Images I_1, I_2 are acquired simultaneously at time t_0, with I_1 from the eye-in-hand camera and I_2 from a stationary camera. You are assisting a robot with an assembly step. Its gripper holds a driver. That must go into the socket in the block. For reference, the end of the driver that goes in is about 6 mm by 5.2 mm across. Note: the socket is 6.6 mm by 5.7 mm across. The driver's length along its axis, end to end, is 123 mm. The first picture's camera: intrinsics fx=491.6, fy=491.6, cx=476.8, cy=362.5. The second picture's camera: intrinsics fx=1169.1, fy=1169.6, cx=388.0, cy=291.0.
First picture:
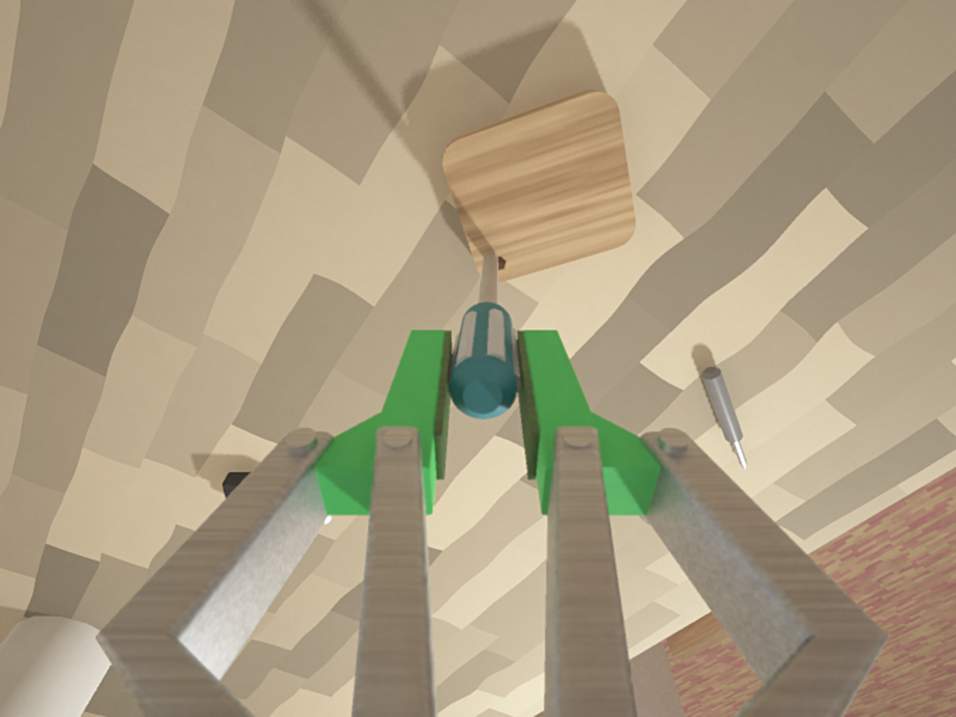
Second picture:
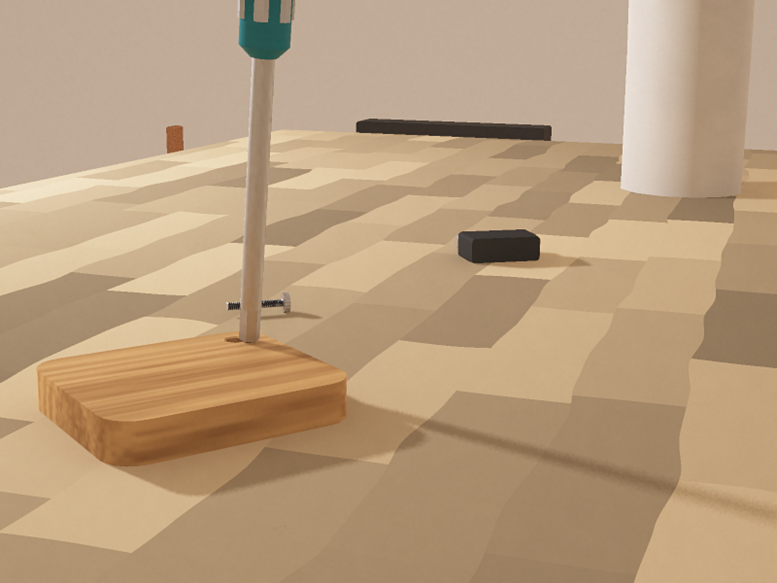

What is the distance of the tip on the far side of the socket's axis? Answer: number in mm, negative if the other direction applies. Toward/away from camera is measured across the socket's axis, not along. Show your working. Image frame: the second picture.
The second picture: tip at (249, 339), socket at (235, 339)
The first picture: tip at (490, 257), socket at (498, 263)
Let g be the gap along the axis, d the offset away from the second picture's camera, and s the offset to the right in the second picture
s ≈ 3.8 mm
In the second picture it looks -0.2 mm out along the axis: 0.96 g + 0.26 d = -0.2
In the first picture it looks -3.0 mm out along the axis: 0.37 g + 0.89 d - 0.26 s = -3.0
Solving: g = 0.5 mm, d = -2.4 mm
=> -2.4

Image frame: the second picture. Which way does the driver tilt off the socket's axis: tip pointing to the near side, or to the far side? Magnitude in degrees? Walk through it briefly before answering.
If it were straight, the driver would be seen about 75° from end-on
It's seen about 67° from end-on
Its tail end leans 75 - 67 = 8° to the near side, so its tip points to the far side
=> far side, 8°

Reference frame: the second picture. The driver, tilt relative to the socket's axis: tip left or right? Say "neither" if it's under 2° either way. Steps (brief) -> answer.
Tip at (249, 339)
50 mm back along its center line: (257, 171)
If it were straight, that would be at (246, 166)
The difference has a component of 11.2 px right
At about 3.65 px/mm, that's 11.2 / 3.65 = 3.1 mm
Its tail end leans asin(3.1 / 50) = 4° that way, so its tip points left
=> left

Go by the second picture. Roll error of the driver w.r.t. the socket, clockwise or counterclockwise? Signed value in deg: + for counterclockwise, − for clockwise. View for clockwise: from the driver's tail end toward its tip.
-18
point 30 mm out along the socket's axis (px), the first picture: (501, 293)
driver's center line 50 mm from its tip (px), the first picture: (488, 290)
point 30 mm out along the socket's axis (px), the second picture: (233, 237)
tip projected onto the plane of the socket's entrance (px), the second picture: (249, 341)
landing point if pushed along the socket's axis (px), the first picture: (490, 256)

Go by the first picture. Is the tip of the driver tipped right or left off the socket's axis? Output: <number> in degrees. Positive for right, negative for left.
1

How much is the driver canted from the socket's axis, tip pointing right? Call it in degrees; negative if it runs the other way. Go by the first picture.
1
